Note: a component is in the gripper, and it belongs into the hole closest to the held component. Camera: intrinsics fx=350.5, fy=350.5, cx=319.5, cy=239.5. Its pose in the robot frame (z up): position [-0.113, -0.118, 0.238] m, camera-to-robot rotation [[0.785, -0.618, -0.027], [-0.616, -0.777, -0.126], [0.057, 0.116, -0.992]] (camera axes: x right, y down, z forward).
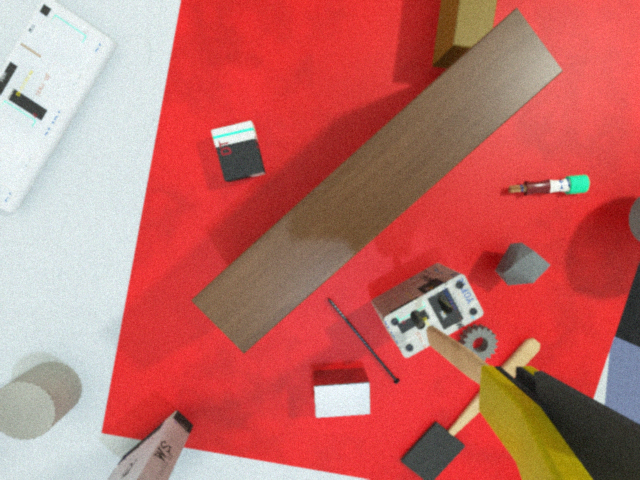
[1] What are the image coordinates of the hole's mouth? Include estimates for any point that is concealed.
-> [417, 319]

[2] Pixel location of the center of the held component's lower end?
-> [429, 334]

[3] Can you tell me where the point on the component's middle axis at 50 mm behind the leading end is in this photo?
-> [473, 366]

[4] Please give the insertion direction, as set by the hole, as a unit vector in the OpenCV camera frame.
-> [-0.06, -0.12, 0.99]

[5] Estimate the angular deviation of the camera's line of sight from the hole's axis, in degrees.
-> 27°

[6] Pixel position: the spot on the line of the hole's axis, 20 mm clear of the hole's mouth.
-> [430, 332]

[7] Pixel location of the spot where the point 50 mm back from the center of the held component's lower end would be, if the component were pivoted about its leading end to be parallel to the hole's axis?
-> [472, 378]

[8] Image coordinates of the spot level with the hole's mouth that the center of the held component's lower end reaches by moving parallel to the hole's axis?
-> [421, 326]

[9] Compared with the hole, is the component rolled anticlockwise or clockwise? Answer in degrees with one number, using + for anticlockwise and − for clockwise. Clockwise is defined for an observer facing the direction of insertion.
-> -21

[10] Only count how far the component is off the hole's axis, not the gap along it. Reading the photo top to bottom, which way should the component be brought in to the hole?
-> Toward the top

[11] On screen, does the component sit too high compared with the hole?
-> No

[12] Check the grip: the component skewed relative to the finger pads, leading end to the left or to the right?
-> left

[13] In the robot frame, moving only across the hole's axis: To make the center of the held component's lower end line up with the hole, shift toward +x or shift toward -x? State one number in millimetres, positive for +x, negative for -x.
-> 0.5

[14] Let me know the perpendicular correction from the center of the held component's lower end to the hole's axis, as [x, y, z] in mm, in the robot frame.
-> [0.5, 4.7, 0.0]

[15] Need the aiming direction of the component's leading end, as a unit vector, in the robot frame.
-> [-0.07, -0.08, -0.99]

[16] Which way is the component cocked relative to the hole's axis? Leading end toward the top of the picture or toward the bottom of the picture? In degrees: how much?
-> down, 6°

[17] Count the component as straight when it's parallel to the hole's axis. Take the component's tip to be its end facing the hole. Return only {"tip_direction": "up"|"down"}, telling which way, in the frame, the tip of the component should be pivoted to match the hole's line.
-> {"tip_direction": "up"}

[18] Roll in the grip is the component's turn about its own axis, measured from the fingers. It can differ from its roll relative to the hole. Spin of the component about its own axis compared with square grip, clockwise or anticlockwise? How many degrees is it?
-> anticlockwise, 11°

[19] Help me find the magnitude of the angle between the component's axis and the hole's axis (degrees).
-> 6°
